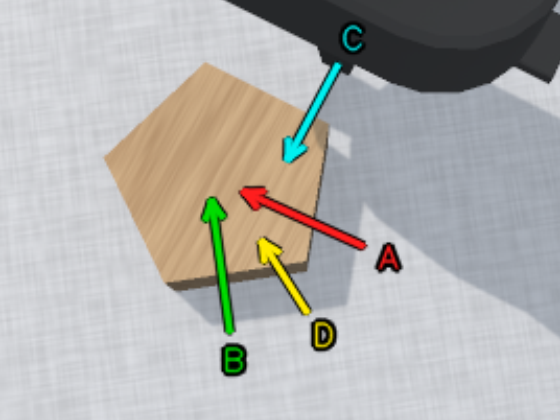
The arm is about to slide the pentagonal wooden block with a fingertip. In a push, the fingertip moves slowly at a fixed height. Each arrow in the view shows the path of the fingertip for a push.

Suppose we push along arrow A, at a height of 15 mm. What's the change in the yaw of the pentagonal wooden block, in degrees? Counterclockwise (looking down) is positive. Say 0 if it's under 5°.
0
